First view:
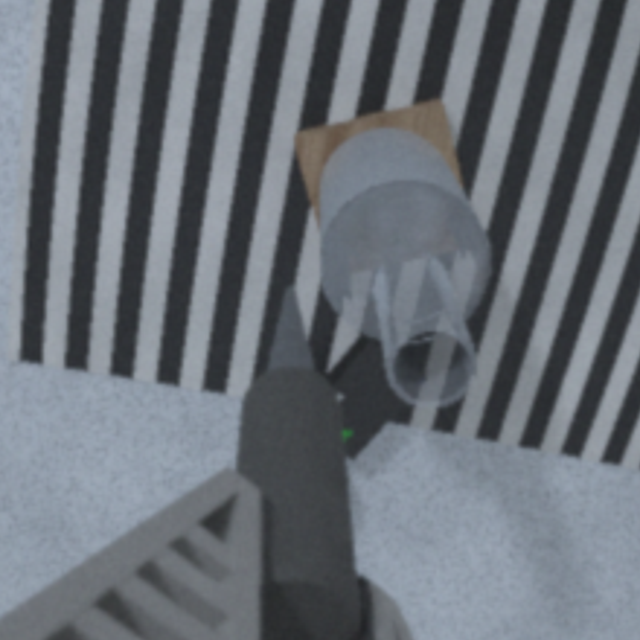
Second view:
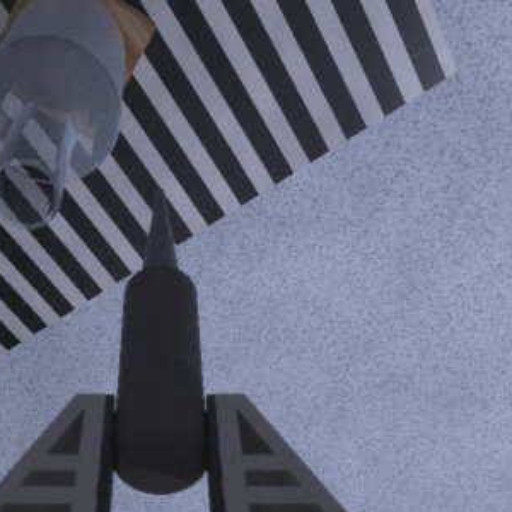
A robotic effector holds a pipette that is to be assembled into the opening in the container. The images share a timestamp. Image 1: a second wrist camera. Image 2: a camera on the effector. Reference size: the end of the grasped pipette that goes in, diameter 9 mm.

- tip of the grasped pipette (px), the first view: (291, 291)
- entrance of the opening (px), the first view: (432, 367)
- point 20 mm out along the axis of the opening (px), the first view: (442, 411)
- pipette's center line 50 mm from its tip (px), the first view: (291, 414)
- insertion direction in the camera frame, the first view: [0.03, -0.54, 0.84]
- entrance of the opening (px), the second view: (24, 195)
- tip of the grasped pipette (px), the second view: (160, 191)
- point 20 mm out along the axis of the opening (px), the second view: (13, 228)
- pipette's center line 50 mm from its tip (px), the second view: (160, 299)
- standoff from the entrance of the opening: 11.7 mm
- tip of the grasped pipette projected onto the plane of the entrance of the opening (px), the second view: (159, 173)
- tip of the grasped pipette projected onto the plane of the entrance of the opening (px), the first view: (292, 270)

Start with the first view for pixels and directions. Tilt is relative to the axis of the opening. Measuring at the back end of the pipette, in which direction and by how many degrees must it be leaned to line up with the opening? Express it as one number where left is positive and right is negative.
+2°

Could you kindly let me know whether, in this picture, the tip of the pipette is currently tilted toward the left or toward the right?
The tip is tilted toward the left.

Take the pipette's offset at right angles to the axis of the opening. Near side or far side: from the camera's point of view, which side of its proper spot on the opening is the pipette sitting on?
Near side

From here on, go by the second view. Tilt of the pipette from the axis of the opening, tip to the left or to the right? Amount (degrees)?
right, 1 deg
